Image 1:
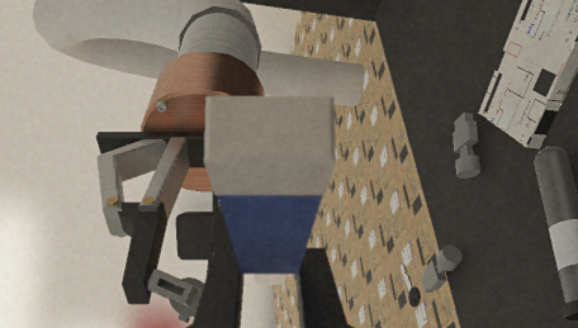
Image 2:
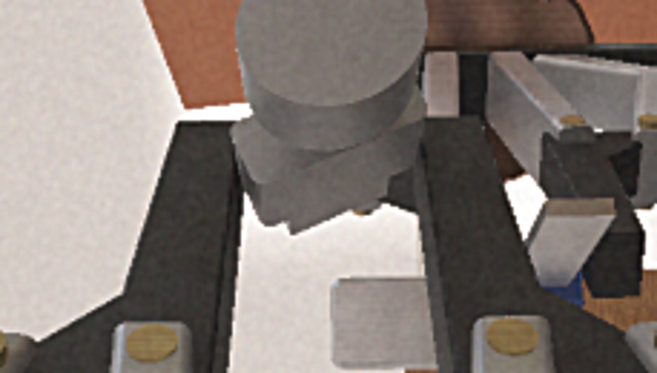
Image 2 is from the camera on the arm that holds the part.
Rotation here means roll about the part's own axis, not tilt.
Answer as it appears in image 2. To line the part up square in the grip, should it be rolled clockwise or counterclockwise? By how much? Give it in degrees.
24° clockwise
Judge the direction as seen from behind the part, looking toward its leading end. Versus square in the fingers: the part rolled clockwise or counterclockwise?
counterclockwise
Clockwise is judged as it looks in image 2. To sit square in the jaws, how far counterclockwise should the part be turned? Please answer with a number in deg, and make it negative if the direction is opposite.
-24
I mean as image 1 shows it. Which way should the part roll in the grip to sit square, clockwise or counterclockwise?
counterclockwise
